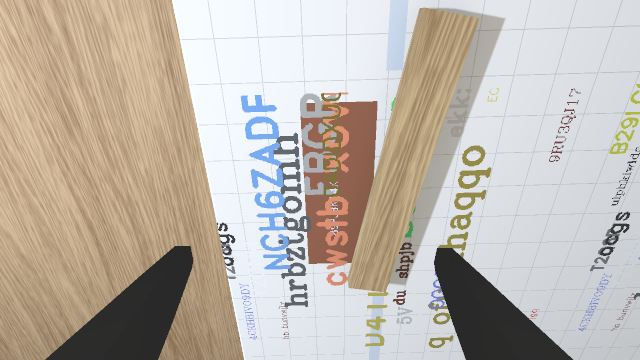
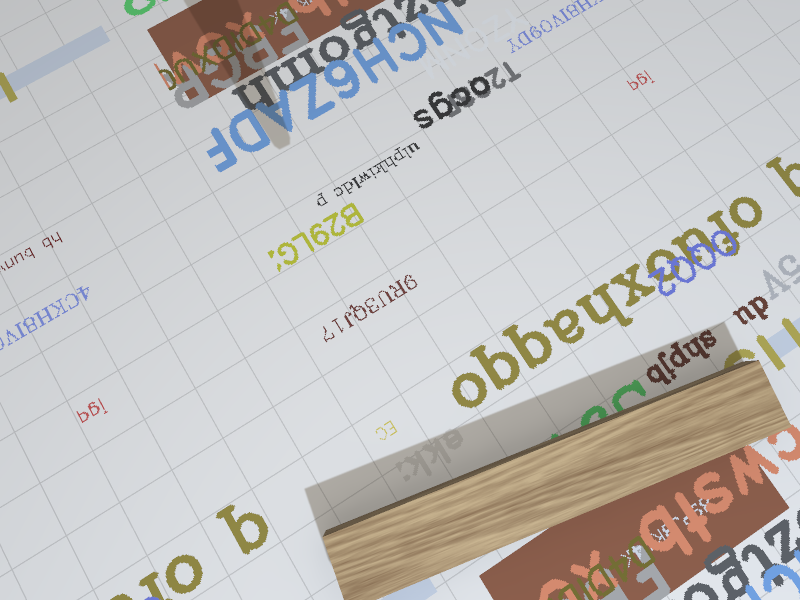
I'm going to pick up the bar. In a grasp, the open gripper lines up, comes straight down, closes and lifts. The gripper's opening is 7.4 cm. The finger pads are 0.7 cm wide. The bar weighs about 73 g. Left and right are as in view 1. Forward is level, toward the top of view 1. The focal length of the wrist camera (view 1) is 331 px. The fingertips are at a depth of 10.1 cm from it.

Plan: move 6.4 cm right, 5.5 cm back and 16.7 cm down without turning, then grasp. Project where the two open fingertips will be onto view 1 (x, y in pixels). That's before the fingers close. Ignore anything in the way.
[348, 174] and [437, 175]

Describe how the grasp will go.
It's held firmly, and lifts cleanly.

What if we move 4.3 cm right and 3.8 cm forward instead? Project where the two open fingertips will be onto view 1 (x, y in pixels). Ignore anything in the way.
[336, 130] and [626, 134]

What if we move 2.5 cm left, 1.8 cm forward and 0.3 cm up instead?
[86, 208] and [359, 210]
